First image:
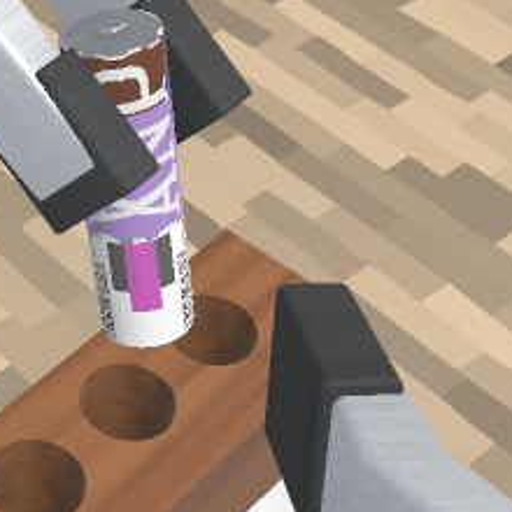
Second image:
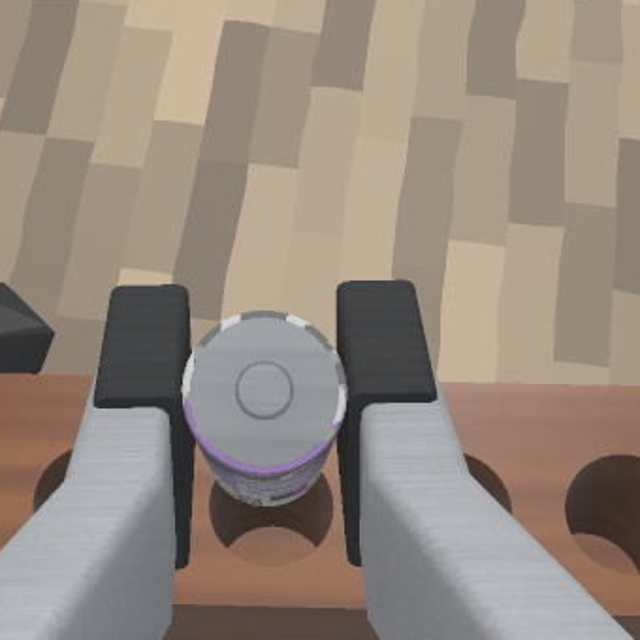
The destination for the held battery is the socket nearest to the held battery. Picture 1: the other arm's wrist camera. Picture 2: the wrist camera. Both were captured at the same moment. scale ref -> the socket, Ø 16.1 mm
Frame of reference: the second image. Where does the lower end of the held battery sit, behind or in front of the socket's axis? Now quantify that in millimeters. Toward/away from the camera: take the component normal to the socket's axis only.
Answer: 0.2 mm behind
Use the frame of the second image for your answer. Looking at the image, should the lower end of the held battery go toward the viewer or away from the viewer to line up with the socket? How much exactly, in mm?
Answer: 0.2 mm toward
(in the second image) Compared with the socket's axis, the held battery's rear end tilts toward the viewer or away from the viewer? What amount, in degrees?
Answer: 17° toward
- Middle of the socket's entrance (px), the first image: (127, 401)
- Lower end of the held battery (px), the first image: (147, 319)
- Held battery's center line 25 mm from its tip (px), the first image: (130, 184)
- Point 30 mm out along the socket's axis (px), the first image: (153, 277)
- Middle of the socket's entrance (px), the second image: (271, 505)
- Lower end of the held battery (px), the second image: (266, 444)
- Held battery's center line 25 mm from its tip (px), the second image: (265, 422)
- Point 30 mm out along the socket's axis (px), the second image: (269, 413)
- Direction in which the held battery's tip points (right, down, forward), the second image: [0.03, 0.24, 0.97]
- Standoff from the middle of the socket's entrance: 20.1 mm
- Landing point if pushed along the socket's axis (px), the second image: (267, 504)
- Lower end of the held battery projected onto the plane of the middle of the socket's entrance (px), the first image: (130, 400)
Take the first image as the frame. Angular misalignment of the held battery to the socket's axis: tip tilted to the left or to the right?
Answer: Right
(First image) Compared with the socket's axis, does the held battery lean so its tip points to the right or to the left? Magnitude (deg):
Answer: 15° right
